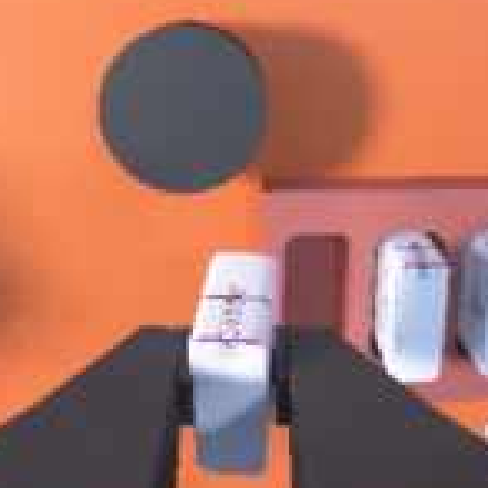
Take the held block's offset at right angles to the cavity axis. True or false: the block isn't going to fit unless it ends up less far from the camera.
False
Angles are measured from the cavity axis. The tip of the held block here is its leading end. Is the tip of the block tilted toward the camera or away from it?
toward
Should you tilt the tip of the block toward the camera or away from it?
away
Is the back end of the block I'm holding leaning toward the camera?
No.
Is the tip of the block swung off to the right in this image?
Yes.
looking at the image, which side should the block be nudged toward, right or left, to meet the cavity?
right
